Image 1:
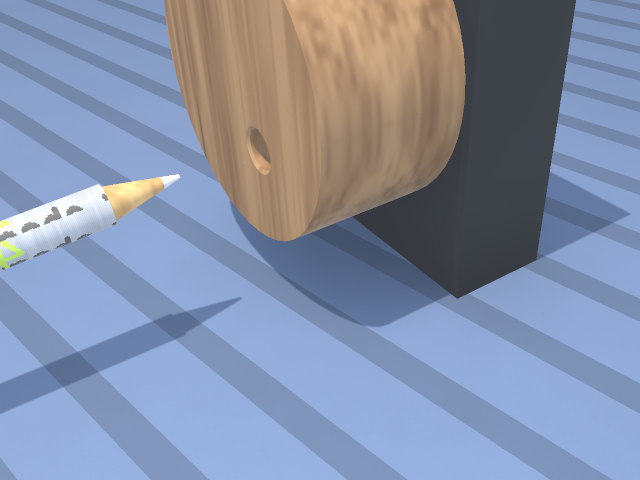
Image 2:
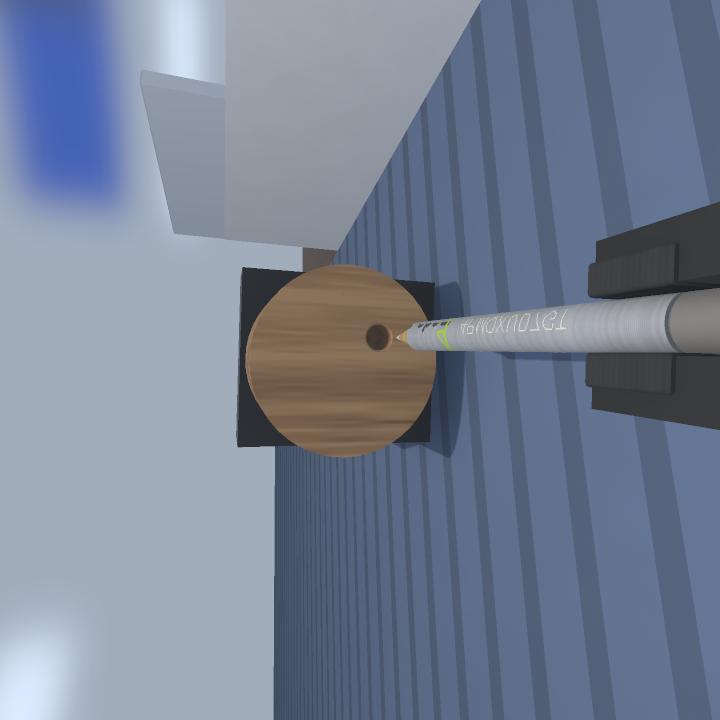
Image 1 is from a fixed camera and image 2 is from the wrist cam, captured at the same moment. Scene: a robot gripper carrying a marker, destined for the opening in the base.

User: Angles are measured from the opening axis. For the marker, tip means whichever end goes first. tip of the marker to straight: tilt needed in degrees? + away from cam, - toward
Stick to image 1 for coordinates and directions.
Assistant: +2°
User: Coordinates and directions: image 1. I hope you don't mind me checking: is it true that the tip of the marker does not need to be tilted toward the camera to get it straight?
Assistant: Yes
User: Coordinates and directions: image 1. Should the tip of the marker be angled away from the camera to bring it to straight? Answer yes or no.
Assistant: yes
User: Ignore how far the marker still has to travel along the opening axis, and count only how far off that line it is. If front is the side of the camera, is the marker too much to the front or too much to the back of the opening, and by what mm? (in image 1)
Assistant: Too much to the back, 0.9 mm.
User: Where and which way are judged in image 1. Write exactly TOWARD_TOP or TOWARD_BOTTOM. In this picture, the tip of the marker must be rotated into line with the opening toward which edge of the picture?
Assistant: TOWARD_BOTTOM
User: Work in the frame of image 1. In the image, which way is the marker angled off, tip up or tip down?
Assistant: Tip up
